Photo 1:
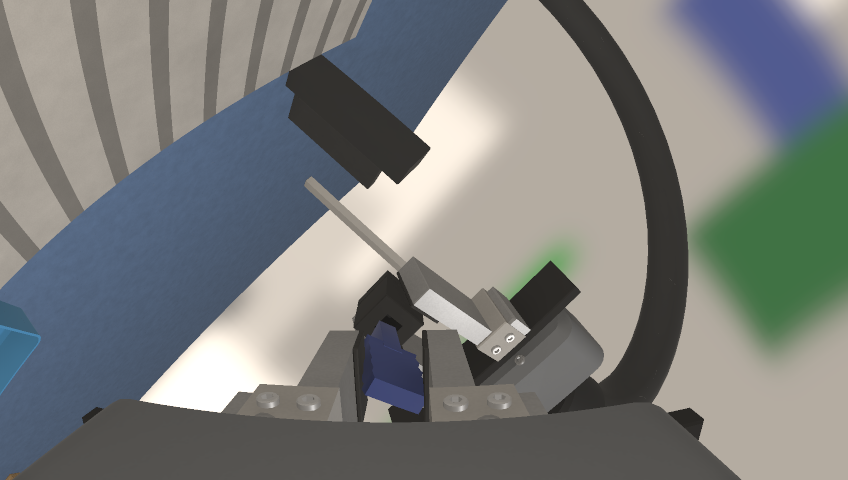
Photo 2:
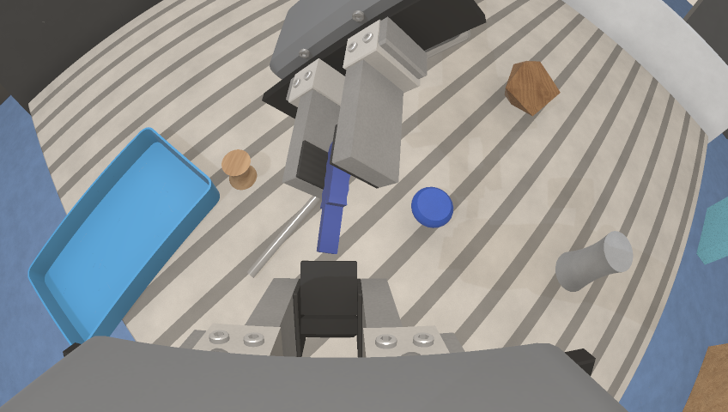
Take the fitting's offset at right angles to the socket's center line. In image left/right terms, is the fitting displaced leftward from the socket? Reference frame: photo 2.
Yes

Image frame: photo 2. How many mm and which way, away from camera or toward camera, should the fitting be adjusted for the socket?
1.4 mm toward the camera.

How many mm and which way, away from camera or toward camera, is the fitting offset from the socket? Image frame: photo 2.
1.4 mm away from the camera.

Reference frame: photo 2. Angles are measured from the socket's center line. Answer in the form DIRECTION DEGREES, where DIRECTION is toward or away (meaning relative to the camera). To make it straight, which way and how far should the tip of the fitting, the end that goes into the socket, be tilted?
toward 3

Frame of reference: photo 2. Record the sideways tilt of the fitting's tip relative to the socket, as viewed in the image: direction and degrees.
Left, 7°

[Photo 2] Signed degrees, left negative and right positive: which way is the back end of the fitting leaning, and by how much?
+7°
